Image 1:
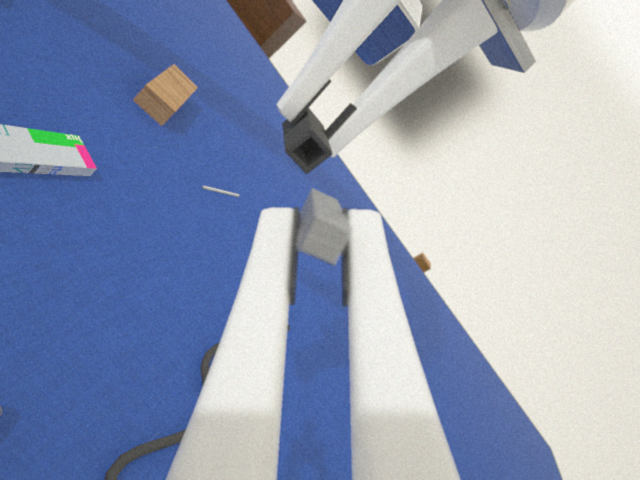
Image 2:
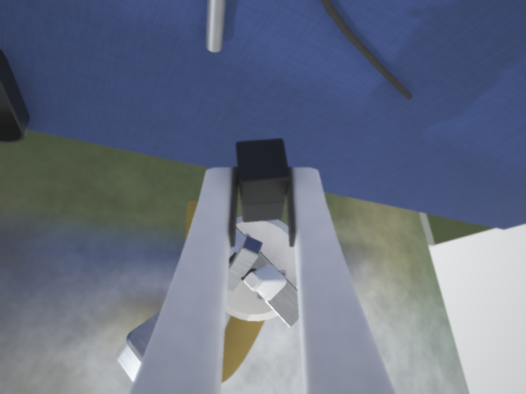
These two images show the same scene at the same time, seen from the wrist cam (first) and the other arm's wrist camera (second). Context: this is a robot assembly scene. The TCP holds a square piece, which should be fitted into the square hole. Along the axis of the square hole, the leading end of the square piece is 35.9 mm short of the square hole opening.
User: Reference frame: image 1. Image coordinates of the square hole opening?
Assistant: (309, 152)

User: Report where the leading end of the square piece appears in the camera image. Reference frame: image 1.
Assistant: (318, 206)

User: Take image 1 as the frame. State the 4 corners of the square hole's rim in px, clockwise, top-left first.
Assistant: (292, 151), (311, 137), (325, 153), (307, 167)

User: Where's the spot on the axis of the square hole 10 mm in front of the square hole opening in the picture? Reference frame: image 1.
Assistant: (312, 167)

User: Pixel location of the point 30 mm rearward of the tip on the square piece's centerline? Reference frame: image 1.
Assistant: (323, 233)

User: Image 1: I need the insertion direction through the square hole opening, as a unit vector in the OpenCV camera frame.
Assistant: [-0.12, -0.61, 0.78]

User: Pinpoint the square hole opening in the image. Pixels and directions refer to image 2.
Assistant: (260, 203)

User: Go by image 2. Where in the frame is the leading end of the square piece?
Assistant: (253, 245)

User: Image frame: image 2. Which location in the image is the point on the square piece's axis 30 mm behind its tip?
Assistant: (231, 278)

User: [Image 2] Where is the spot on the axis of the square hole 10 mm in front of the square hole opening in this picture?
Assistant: (260, 216)

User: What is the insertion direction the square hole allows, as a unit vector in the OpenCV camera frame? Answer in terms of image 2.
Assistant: [0.02, -0.46, -0.89]

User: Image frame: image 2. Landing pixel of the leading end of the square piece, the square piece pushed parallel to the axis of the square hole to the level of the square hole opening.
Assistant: (252, 206)

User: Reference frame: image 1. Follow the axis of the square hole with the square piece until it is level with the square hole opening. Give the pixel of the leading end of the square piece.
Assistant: (305, 146)

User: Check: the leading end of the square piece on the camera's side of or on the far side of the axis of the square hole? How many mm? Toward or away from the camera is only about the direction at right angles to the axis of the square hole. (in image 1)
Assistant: Camera's side, 2.6 mm

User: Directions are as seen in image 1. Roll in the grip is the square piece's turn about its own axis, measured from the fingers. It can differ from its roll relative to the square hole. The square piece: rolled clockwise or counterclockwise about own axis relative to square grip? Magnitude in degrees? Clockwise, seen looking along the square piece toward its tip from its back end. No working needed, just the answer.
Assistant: Clockwise, 24 deg

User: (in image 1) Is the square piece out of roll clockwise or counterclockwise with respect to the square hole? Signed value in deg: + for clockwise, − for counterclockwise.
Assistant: -25

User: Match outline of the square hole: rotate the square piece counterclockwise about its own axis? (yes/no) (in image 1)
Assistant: No

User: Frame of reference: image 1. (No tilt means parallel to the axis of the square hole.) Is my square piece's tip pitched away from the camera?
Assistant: Yes.

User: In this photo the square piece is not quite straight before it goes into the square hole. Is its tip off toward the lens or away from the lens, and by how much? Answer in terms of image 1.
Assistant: Away from the lens, 24°

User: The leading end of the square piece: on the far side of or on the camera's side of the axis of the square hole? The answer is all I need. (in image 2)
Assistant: Camera's side
